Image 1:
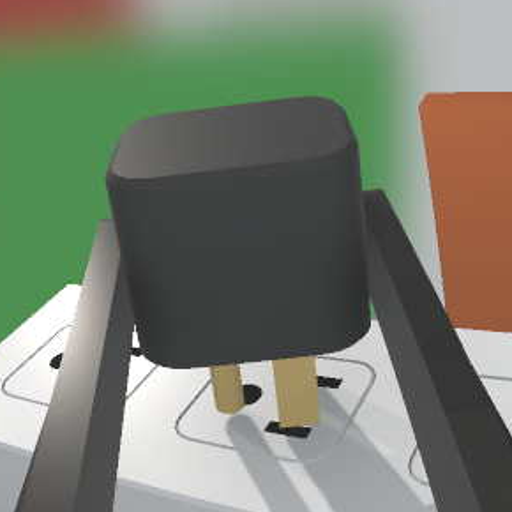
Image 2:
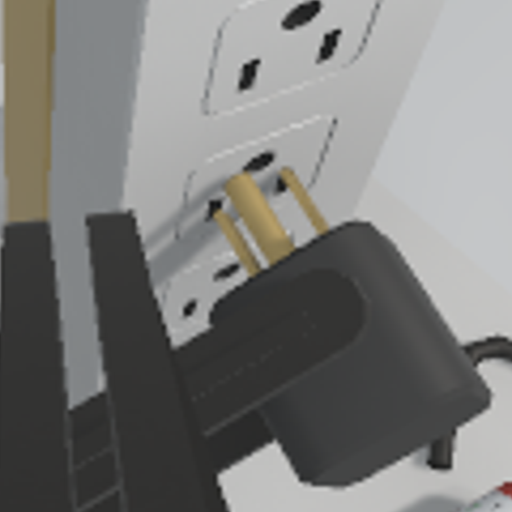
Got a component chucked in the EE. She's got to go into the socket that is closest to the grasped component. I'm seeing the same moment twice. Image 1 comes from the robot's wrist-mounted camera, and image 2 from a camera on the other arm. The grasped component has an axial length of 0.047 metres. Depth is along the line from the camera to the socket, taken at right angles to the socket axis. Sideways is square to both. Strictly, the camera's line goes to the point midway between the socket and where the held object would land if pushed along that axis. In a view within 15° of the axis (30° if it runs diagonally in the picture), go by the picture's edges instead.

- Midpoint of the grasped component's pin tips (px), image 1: [266, 403]
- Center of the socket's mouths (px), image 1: [276, 400]
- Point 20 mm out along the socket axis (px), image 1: [254, 298]
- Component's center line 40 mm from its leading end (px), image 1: [236, 177]
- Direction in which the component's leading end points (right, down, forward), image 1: [0.15, 0.92, 0.36]
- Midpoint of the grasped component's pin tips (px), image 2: [245, 186]
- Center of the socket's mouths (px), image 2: [253, 181]
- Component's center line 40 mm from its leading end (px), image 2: [379, 404]
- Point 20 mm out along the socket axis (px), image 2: [314, 284]
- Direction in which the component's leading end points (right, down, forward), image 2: [-0.42, -0.81, 0.41]
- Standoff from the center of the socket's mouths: 0.7 mm
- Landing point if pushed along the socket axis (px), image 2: [243, 183]
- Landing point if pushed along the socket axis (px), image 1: [267, 407]
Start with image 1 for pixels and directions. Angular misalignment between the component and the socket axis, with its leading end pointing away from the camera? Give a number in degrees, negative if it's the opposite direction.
-0.5
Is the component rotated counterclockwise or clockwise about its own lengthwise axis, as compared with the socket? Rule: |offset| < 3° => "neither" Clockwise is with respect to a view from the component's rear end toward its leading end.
Counterclockwise
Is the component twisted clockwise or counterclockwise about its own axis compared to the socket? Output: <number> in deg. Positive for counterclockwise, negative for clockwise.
28.2
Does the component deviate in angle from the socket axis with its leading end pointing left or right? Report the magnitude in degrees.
Left, 4.0°
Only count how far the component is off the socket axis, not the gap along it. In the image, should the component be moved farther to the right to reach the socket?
Yes
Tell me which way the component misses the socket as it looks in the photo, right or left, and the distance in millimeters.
Left, 1.7 millimeters
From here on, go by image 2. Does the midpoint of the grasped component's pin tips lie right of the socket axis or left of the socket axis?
Left
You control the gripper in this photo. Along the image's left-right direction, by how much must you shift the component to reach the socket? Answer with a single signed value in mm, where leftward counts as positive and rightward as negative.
-1.6 mm
